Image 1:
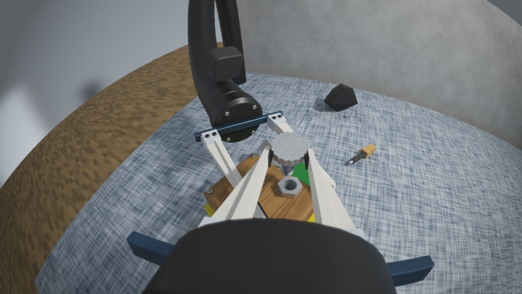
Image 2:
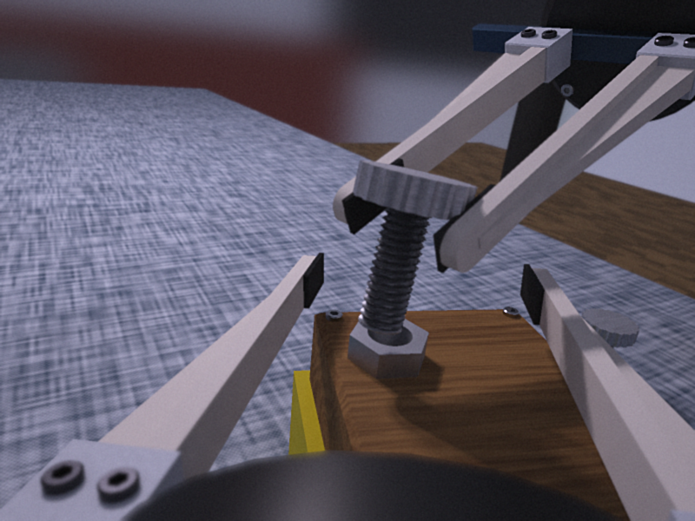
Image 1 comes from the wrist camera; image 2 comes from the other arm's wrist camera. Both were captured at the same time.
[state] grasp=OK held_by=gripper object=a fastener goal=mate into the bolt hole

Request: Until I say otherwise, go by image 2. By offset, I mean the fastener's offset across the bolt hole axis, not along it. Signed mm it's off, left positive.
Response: 3.1 mm
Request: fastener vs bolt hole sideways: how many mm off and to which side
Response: 3.1 mm, left
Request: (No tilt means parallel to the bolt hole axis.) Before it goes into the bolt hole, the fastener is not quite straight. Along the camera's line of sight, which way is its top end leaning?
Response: Away from the camera
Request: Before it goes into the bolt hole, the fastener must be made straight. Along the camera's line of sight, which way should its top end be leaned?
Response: Toward the camera
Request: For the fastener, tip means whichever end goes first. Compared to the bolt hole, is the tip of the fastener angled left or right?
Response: Left.
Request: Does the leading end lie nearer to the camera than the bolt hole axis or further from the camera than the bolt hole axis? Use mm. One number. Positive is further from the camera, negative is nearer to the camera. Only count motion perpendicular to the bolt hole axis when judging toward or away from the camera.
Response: -10.1
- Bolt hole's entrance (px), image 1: (290, 184)
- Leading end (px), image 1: (287, 171)
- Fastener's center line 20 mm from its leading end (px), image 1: (288, 159)
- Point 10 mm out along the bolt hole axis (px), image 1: (290, 178)
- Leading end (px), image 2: (379, 325)
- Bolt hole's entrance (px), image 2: (390, 333)
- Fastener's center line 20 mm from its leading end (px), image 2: (398, 252)
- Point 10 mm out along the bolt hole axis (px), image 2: (394, 302)
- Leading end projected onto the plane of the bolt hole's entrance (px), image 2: (376, 351)
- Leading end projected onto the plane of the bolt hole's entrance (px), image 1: (286, 176)
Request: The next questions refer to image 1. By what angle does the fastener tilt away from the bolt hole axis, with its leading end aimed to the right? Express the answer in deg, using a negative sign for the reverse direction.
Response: -1
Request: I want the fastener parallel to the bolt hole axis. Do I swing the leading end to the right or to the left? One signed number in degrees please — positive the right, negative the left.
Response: 1
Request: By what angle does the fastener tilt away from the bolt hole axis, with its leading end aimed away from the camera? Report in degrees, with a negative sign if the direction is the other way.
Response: 11
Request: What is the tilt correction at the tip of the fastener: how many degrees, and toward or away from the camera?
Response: 11° toward the camera
